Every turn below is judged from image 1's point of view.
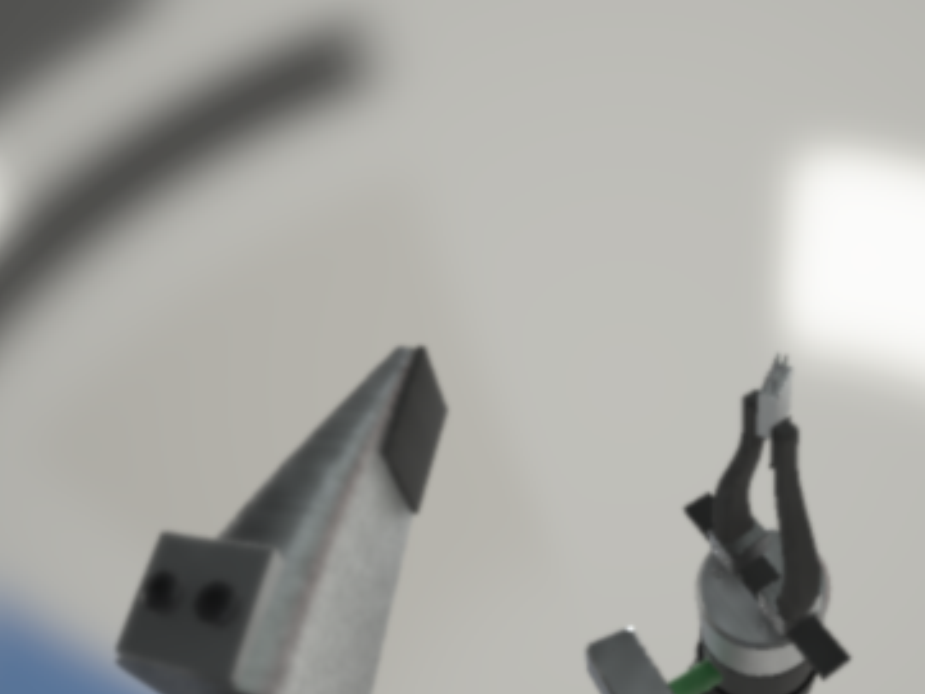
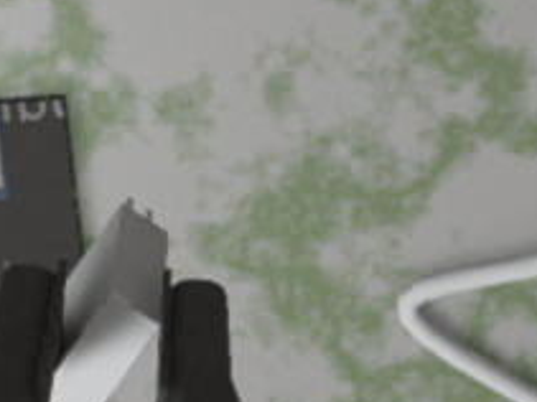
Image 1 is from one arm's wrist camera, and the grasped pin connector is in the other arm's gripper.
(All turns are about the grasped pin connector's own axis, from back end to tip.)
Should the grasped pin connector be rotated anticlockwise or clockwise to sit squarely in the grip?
clockwise
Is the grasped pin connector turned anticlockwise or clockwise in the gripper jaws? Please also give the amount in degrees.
anticlockwise, 30 deg
